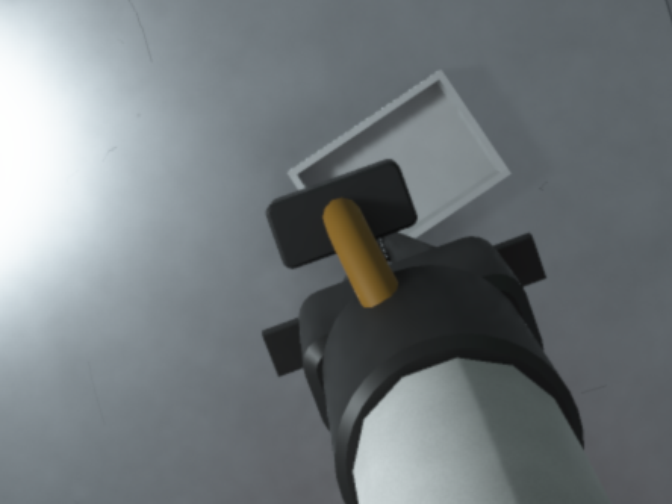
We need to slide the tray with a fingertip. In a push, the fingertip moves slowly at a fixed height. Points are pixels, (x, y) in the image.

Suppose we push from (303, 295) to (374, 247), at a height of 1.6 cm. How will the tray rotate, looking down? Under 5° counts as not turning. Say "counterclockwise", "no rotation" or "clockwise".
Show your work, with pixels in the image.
In the image, it goes mostly right.
The center of mass is at (397, 171).
The push's line passes below the center of mass.
Pushing right, below the center of mass, turns it counterclockwise.
Answer: counterclockwise
